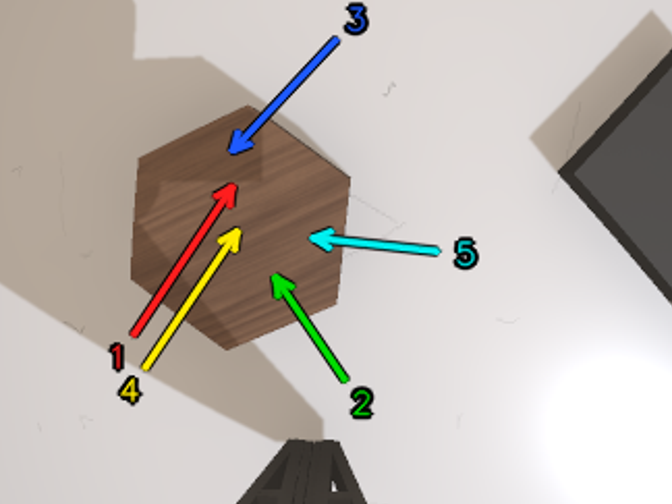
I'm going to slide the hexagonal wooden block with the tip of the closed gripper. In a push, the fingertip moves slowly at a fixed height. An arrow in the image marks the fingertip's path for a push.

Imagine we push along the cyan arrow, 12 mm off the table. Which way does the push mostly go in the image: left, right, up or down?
left

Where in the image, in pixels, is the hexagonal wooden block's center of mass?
(242, 226)

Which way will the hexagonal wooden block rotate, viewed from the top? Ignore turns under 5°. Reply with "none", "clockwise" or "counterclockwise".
none
